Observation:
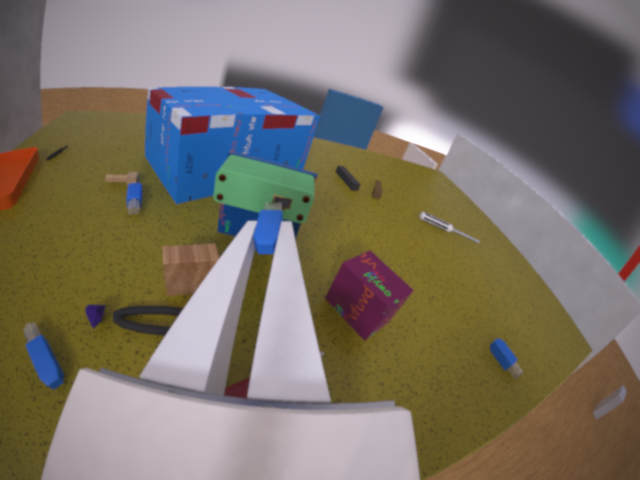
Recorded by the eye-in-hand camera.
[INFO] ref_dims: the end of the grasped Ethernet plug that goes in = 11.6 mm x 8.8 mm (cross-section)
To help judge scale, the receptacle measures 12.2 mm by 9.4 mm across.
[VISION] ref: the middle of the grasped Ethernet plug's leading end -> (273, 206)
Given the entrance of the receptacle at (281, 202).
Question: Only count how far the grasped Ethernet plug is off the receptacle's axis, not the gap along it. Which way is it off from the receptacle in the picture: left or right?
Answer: Left

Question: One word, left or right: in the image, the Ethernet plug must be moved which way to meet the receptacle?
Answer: right

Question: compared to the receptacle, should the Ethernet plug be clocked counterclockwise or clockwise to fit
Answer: clockwise

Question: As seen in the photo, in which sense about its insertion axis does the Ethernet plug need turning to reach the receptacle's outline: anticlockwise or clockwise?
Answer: clockwise

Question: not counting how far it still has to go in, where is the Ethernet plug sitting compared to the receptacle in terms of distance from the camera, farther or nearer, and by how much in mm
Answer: farther, 3.6 mm
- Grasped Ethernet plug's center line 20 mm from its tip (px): (270, 221)
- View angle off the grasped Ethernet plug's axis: 32°
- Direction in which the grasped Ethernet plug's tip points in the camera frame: [-0.02, -0.60, 0.80]
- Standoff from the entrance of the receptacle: 2.5 mm
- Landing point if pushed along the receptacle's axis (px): (274, 204)
